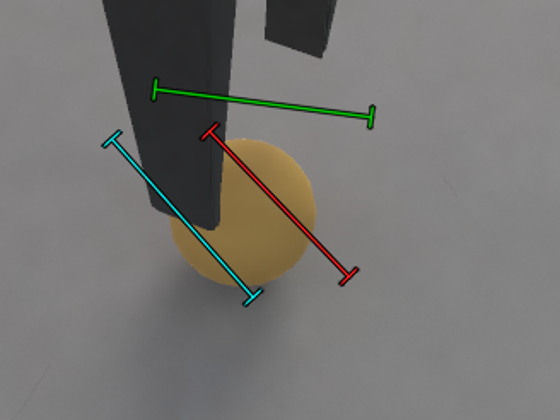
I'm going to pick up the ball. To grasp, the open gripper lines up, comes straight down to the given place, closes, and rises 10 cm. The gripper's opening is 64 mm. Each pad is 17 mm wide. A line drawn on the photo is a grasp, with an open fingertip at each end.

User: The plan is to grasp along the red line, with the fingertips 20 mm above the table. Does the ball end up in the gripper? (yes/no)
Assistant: yes
